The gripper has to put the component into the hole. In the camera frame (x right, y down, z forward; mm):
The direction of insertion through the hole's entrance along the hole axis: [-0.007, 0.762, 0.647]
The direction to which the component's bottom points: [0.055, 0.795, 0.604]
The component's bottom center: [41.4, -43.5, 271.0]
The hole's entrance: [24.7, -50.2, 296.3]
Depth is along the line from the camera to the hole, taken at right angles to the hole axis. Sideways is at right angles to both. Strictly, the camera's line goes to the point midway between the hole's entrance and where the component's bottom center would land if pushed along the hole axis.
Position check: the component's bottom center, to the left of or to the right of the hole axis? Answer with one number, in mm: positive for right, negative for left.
+19.7
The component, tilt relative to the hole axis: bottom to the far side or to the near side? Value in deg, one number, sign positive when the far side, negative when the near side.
-3
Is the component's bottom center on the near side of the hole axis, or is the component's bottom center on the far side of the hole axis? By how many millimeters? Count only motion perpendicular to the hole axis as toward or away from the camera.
21.1 mm to the near side
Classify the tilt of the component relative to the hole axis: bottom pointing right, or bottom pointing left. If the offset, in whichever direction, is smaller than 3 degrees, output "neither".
Right
